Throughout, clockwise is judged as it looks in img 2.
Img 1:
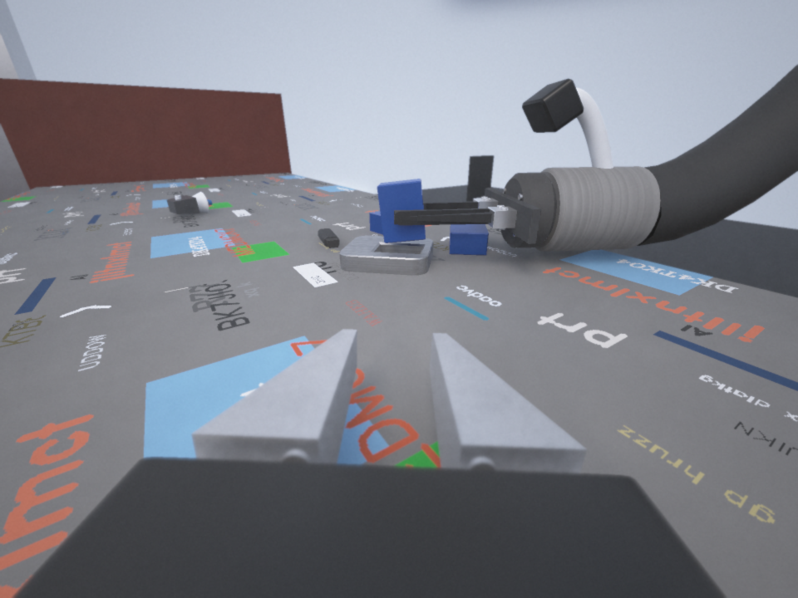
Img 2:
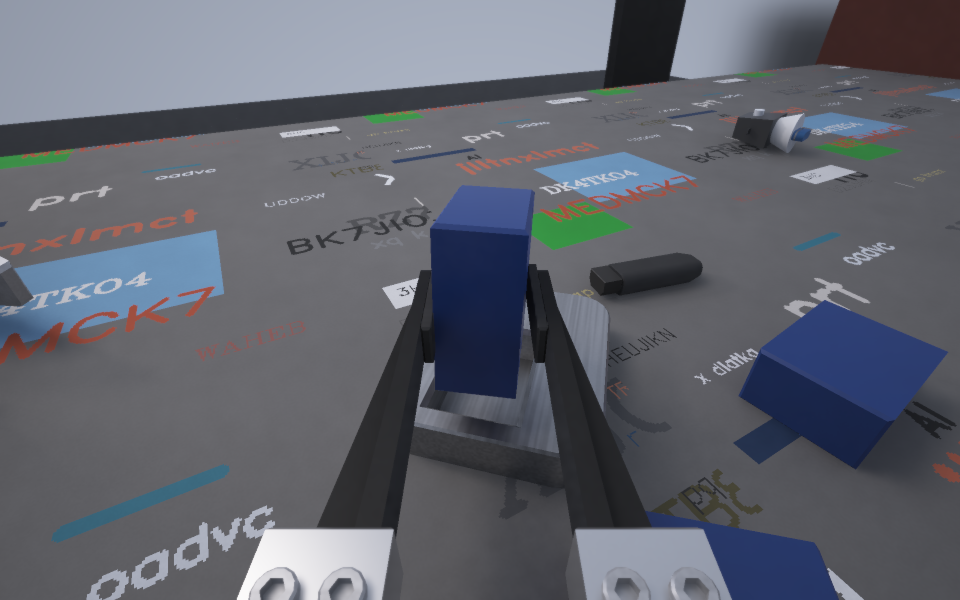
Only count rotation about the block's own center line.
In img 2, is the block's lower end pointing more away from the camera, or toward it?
Away
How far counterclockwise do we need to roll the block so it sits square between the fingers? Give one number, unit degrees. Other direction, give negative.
8
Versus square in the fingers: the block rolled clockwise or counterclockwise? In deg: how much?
Clockwise, 8°
